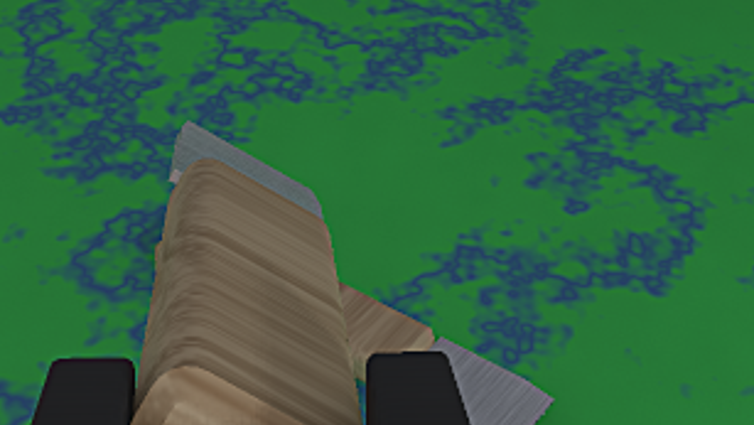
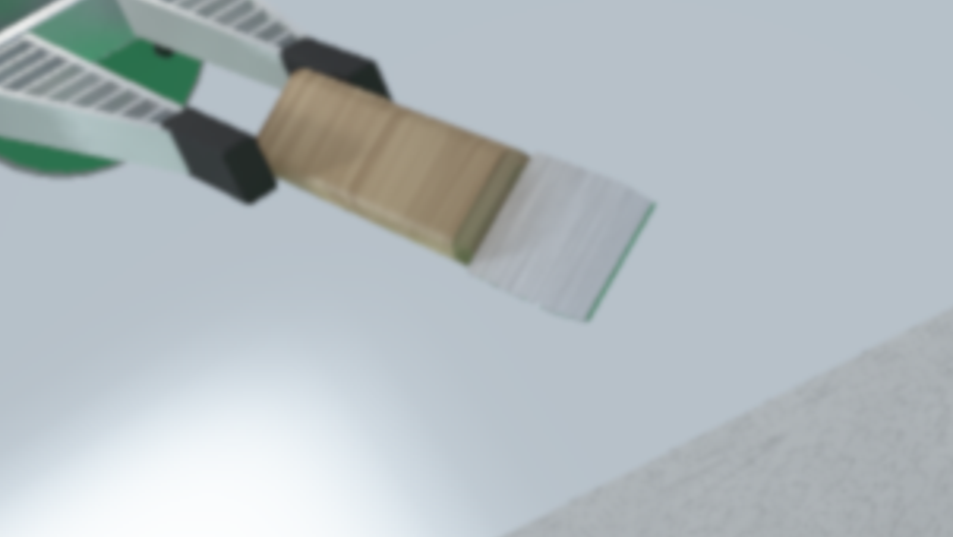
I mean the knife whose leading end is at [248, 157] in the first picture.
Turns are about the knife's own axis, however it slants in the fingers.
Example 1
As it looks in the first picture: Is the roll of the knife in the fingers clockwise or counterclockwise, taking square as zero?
Clockwise
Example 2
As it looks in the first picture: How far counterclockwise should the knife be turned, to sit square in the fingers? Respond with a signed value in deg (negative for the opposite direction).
30.1
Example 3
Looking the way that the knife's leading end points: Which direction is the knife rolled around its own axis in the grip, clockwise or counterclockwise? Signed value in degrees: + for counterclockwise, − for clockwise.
-30.1
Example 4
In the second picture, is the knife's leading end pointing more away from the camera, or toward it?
Toward
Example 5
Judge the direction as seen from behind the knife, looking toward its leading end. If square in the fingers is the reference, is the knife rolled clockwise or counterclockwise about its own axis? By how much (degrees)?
Clockwise, 30.1 degrees
